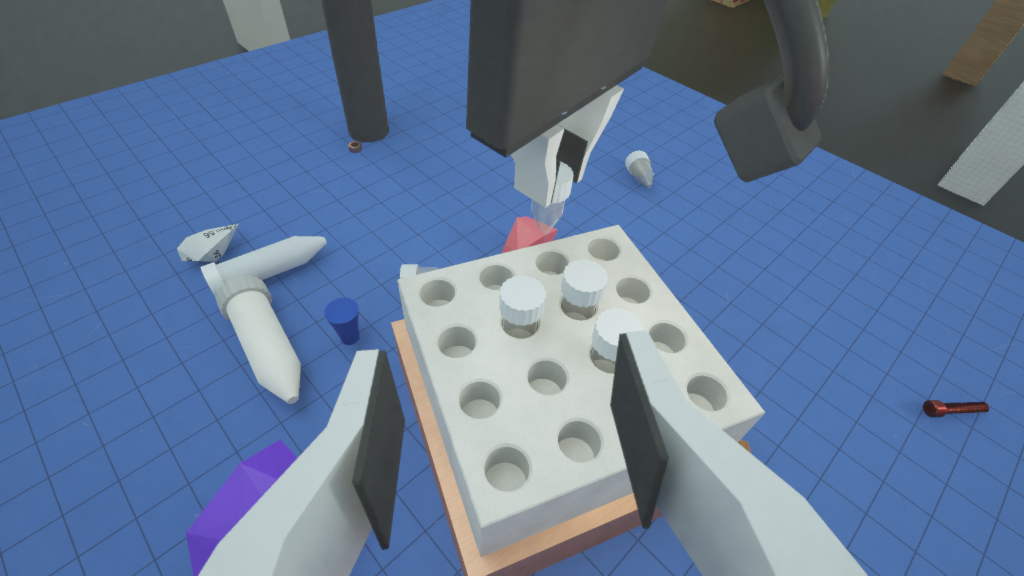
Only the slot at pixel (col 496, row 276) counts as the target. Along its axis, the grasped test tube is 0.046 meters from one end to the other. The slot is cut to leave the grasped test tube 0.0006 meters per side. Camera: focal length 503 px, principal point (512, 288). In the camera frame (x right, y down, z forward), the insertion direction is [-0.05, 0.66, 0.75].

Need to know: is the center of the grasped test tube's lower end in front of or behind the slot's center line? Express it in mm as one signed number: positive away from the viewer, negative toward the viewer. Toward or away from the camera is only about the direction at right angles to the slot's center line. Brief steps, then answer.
Bottom at (544, 231), slot at (496, 276)
Gap along the axis ≈ 7.8 mm
Pushed straight in, it lands at (542, 240)
Its miss has a component of 39.4 px away from the viewer
Scale that way ≈ 1.13 px/mm
Offset = 39.4 / 1.13 = 34.9 mm
Final answer: 34.9
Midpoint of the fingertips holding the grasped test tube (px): (548, 183)
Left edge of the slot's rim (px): (479, 274)
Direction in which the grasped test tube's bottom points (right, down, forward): [-0.05, 0.66, 0.75]
